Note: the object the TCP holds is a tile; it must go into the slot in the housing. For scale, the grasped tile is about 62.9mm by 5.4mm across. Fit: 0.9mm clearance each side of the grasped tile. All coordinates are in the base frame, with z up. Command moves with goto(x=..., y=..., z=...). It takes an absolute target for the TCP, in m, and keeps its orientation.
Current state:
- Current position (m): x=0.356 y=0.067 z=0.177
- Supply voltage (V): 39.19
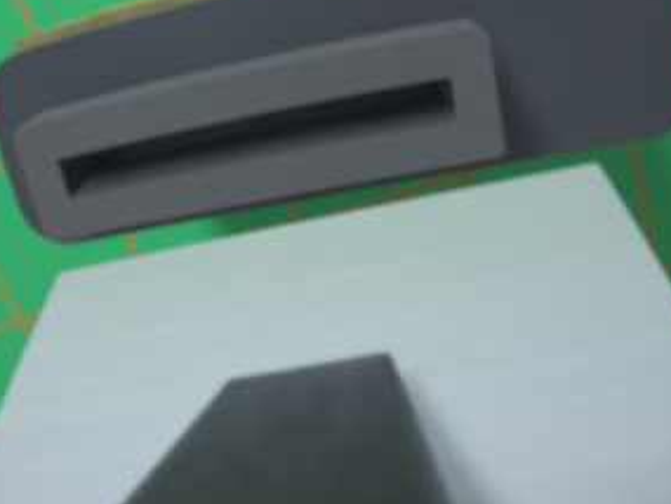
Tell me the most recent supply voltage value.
39.19 V
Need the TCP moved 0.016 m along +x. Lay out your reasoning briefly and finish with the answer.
Now at x=0.356 y=0.067 z=0.177
Move by x=0.016 y=0.000 z=0.000
x: 0.356 + 0.016 = 0.372
y: 0.067 + 0.000 = 0.067
z: 0.177 + 0.000 = 0.177
=> goto(x=0.372, y=0.067, z=0.177)
